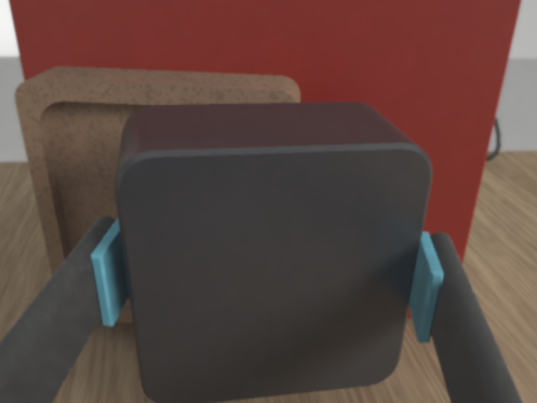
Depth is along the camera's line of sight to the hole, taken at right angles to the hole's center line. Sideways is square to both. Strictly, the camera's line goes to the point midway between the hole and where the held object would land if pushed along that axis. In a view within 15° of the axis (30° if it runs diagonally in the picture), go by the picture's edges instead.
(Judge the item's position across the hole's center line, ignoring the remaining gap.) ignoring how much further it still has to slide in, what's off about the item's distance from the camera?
it's too close
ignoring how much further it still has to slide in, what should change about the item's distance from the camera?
make it farther
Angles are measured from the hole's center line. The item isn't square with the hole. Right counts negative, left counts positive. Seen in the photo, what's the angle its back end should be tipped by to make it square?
13°
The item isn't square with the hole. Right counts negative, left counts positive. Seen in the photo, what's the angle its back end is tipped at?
-13°
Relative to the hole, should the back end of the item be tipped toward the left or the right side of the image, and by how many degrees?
Toward the left side, 13 degrees
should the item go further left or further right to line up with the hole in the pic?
further left
